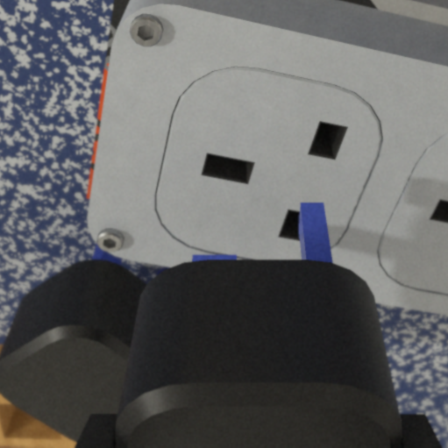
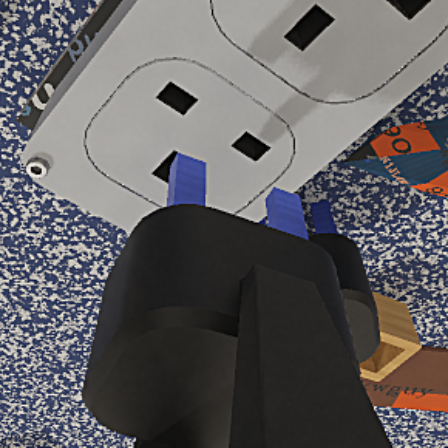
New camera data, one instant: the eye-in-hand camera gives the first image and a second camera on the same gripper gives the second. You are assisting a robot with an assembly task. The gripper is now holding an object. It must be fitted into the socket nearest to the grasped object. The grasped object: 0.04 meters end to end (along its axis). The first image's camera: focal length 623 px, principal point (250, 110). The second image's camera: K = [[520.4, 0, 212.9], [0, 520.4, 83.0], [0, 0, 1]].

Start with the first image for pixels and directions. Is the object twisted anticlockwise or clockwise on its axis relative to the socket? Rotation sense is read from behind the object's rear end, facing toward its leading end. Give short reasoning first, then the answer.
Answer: Across its leading end, its midline runs from (193, 260) to (318, 260)
Matched to the socket, that would run from (194, 249) to (316, 271)
So it's rolled about 14° anticlockwise
=> anticlockwise
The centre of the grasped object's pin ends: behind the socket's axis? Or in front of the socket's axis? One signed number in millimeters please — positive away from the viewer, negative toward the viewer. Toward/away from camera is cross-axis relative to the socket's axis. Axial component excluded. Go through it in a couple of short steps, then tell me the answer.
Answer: The first image: leading end at (256, 260), socket at (264, 176)
The second image: leading end at (217, 209), socket at (190, 148)
Let g be the gap along the axis, d the offset away from the first image's camera, and s the offset to the right in the first image
s ≈ -2.0 mm
In the first image it looks 15.4 mm out along the axis: 0.61 g + 0.79 d + 0.01 s = 15.4
In the second image it looks 6.7 mm across the axis (right is positive): 0.94 d + 0.33 s = 6.7
Solving: g = 15.1 mm, d = 7.8 mm
=> 7.8
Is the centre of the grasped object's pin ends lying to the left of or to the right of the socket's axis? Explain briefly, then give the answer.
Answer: Leading end at (256, 260), socket at (264, 176)
Gap along the axis ≈ 15.0 mm
Pushed straight in, it lands at (255, 206)
Its miss has a component of 10.0 px to the left
Scale that way ≈ 4.98 px/mm
Offset = 10.0 / 4.98 = 2.0 mm
=> left
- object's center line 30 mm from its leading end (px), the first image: (257, 413)
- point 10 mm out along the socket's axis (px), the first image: (265, 209)
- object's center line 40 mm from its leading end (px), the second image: (218, 398)
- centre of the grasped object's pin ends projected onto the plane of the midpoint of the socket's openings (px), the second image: (216, 164)
